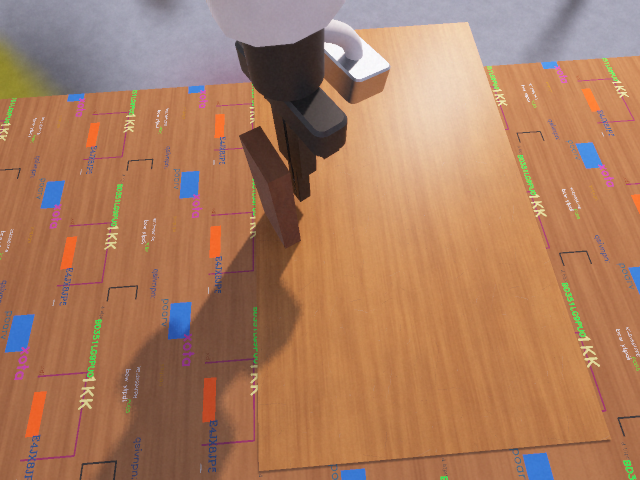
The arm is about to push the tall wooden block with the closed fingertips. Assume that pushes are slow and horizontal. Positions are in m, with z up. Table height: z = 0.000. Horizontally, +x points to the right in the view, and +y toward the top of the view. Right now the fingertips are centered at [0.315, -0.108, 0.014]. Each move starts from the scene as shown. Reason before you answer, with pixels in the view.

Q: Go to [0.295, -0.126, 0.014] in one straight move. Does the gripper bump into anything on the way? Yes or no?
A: Path of the gripper's tip: [301, 193] to [281, 209]
Height above the table: 0.014 m to 0.014 m
After 0.016 m, a finger hits the tall wooden block at [266, 152].
Answer: Yes

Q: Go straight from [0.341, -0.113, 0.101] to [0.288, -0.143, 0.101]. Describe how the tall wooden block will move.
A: Center of mass: [274, 196]
Path: [327, 144] to [259, 177]
The push is 0.101 m up, and the edge of the base is 0.009 m past the center of mass.
Tipping takes table friction over about 0.1, and most tables have more.
Answer: It starts to tip over.

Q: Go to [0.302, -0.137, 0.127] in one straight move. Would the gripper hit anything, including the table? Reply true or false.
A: Path of the gripper's tip: [301, 193] to [273, 150]
Height above the table: 0.014 m to 0.127 m
After 0.075 m, a finger hits the tall wooden block at [266, 135].
Answer: true
